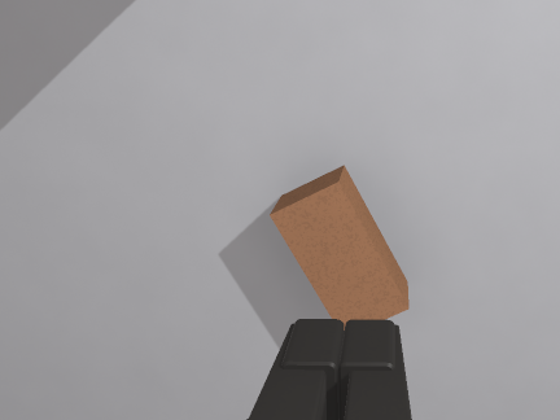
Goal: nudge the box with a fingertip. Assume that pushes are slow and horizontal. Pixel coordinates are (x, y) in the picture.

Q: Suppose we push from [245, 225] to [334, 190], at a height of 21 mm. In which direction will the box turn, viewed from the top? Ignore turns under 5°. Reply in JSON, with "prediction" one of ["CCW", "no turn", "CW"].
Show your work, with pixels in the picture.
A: In the picture, it goes mostly right.
The center of mass is at [343, 250]. Projected to the push's height, it's at [342, 254].
The push's line passes above the center of mass.
Pushing right, above the center of mass, turns it clockwise.
Answer: {"prediction": "CW"}
